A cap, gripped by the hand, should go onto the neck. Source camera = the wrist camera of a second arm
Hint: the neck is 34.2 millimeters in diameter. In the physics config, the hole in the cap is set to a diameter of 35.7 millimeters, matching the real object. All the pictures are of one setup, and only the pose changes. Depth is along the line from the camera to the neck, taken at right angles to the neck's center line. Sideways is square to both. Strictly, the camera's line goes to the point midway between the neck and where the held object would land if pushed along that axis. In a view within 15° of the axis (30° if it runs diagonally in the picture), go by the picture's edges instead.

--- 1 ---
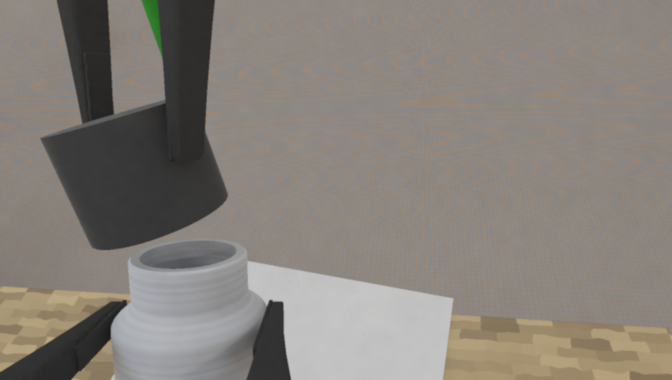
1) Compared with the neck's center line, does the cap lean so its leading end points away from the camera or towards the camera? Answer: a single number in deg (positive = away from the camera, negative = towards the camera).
2

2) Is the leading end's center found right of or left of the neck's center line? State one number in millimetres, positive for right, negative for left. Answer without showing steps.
-6.9

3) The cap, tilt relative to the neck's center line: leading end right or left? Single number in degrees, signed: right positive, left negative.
17

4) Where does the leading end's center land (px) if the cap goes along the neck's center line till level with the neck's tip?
(165,259)

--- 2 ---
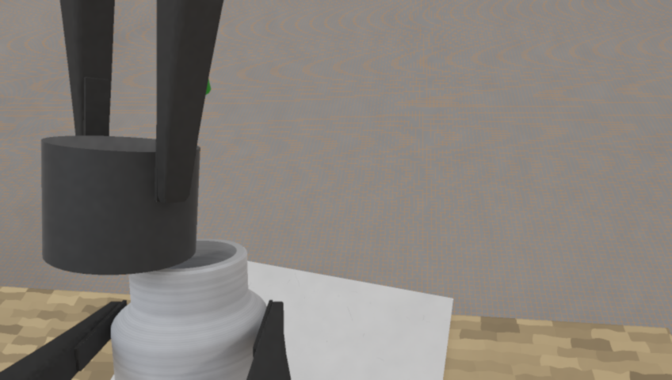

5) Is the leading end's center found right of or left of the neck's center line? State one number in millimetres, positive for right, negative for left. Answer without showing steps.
-17.7

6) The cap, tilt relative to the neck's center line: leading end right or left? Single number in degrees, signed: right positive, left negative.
-5

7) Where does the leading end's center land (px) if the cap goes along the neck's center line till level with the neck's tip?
(124,263)

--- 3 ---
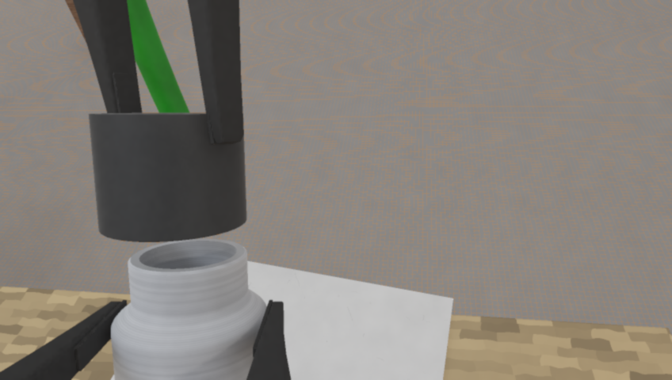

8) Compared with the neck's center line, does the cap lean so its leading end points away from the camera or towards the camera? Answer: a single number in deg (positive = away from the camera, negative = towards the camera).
0

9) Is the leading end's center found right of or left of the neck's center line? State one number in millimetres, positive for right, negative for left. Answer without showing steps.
-3.1

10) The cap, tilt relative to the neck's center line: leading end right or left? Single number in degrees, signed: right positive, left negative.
0

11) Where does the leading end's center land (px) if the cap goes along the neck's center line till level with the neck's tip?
(178,262)

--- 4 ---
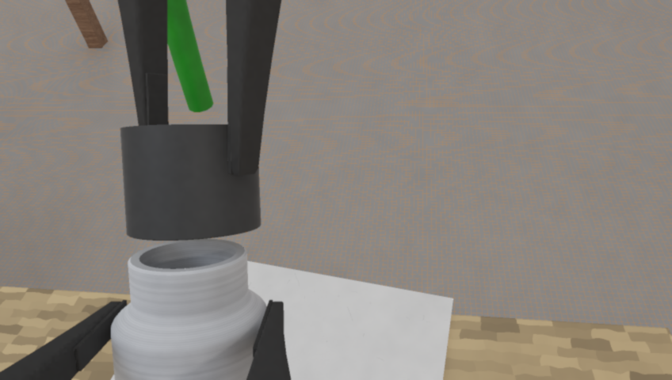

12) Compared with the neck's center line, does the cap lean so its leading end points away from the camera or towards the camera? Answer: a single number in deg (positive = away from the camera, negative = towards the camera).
-5

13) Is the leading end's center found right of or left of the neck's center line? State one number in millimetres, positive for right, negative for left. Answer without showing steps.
2.4

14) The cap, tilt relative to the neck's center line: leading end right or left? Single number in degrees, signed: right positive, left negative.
0

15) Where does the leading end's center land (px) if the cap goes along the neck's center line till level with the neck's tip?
(197,251)

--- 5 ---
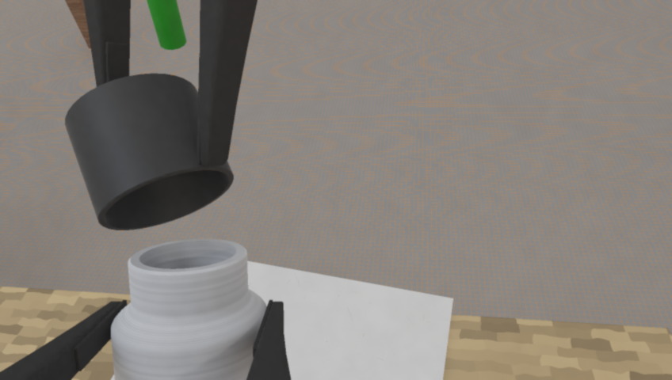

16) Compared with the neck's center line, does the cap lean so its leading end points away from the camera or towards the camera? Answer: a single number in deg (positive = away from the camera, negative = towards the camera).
-31

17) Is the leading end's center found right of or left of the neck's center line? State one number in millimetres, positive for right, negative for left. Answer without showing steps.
-4.5

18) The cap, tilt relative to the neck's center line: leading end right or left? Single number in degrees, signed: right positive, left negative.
16

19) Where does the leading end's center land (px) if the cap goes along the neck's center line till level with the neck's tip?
(173,256)
